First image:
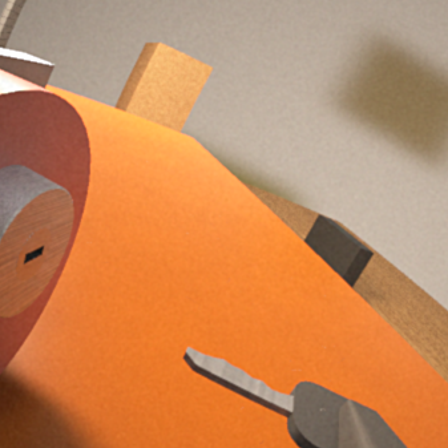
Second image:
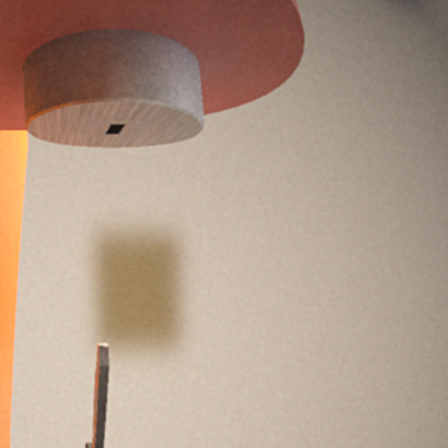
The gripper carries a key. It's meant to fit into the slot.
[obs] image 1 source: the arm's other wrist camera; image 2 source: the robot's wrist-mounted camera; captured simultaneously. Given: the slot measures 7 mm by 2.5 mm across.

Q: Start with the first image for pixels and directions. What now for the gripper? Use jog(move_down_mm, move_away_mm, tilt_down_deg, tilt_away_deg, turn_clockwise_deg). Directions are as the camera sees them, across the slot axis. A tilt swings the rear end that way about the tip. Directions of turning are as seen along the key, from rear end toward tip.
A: jog(-2.3, -1.7, -2, -1, 0)
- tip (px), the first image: (185, 352)
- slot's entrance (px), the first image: (33, 254)
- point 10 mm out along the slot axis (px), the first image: (69, 275)
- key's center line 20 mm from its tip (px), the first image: (271, 396)
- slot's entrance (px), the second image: (114, 129)
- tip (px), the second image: (102, 344)
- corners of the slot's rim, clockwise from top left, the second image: (110, 123), (125, 124), (118, 134), (105, 133)
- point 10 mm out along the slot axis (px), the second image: (117, 183)
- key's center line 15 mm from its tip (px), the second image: (99, 416)
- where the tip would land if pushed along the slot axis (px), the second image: (98, 128)
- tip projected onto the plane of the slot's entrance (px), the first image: (31, 265)
